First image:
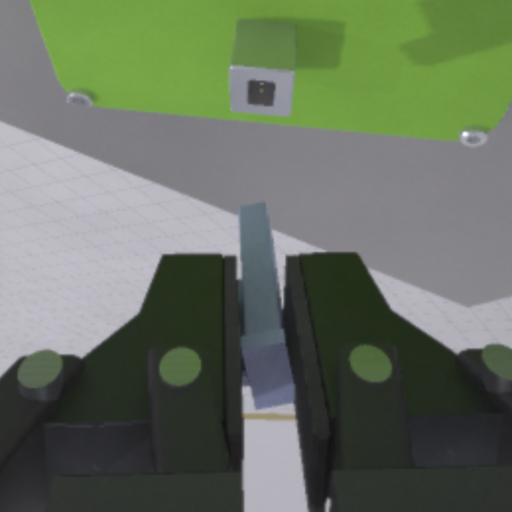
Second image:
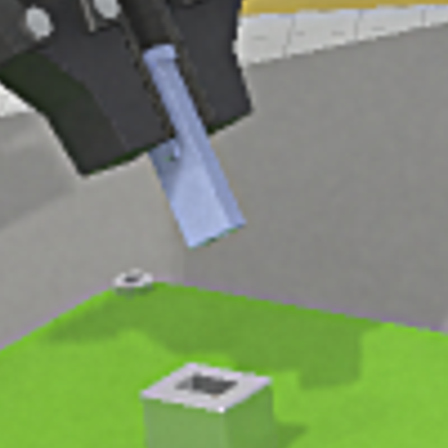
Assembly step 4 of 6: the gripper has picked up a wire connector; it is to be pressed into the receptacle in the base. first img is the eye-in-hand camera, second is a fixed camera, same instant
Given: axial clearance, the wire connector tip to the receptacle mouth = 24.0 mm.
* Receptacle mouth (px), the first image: [260, 93]
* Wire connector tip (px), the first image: [255, 222]
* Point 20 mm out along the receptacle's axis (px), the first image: [251, 188]
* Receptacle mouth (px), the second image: [206, 385]
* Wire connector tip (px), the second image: [218, 237]
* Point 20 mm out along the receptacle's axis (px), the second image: [193, 261]
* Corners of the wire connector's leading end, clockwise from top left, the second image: [188, 250], [231, 229], [247, 224], [204, 245]
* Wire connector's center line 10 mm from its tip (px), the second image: [190, 175]
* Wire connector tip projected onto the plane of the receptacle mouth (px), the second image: [233, 386]
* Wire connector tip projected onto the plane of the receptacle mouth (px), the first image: [265, 105]

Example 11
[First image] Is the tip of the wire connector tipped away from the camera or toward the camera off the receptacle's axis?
Away

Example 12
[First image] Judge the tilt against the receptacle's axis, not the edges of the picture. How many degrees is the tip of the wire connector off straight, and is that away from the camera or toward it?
30°, away from the camera

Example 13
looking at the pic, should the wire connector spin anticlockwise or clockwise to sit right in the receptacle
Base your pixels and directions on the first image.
clockwise

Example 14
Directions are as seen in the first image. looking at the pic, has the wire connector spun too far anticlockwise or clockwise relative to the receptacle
anticlockwise

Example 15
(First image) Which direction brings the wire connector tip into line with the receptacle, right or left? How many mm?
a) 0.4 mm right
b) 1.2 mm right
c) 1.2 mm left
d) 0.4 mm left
c

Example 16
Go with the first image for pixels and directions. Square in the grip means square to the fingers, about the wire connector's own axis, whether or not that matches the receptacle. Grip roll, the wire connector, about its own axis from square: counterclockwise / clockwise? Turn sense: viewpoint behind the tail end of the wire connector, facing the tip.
Counterclockwise

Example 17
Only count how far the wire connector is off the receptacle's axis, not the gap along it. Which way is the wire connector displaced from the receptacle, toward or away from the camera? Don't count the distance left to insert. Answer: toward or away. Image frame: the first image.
away

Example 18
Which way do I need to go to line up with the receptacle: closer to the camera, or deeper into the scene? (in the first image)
Closer to the camera.

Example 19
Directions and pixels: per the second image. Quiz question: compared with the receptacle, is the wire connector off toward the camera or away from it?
Toward it
